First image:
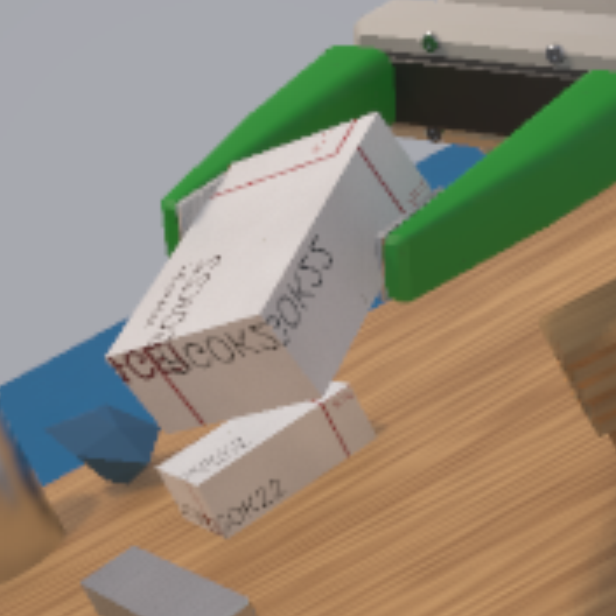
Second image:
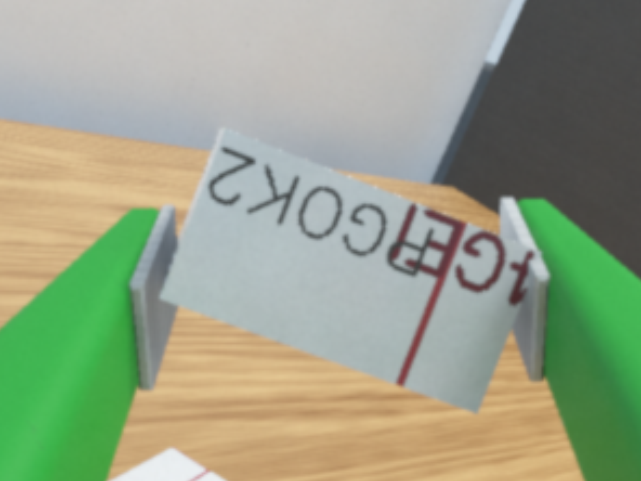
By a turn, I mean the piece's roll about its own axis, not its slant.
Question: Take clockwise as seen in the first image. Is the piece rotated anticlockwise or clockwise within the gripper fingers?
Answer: anticlockwise
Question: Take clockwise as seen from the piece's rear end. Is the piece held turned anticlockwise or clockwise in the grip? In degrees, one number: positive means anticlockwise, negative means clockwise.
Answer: -23
